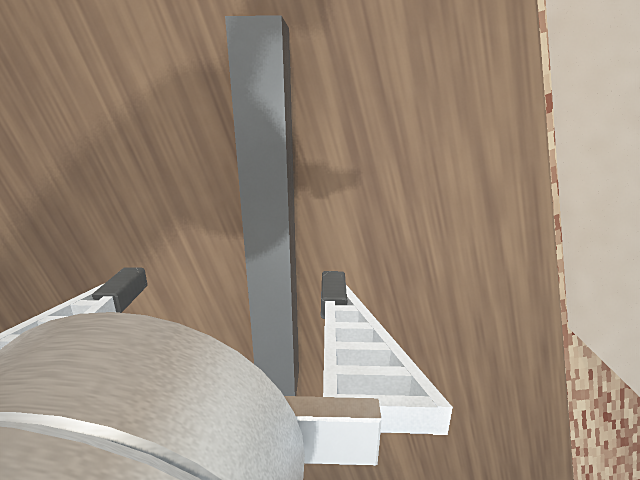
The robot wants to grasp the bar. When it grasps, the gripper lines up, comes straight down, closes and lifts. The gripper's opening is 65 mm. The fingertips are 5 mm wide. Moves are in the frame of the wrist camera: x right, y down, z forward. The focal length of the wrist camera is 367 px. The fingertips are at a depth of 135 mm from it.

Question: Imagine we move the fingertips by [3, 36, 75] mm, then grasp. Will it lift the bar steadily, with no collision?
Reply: No

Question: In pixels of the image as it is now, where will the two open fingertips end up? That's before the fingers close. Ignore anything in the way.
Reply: [213, 327] and [326, 329]

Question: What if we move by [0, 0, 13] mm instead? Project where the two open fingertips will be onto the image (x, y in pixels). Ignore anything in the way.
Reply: [162, 273] and [321, 276]

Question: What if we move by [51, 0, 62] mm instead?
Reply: [294, 265] and [415, 267]

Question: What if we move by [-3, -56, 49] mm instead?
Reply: [186, 157] and [314, 158]

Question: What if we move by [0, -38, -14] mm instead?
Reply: [127, 167] and [322, 170]

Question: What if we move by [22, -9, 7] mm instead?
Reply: [213, 253] and [379, 256]

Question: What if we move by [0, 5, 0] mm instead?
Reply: [146, 291] and [321, 294]

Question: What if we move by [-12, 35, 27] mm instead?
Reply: [147, 350] and [294, 353]
